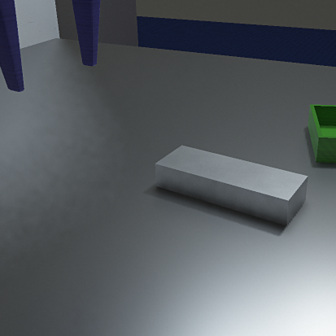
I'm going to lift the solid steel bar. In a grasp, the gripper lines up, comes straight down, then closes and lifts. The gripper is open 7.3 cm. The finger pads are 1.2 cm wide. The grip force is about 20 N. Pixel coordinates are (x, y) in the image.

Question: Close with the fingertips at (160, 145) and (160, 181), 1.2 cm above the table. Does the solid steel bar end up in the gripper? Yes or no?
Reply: No
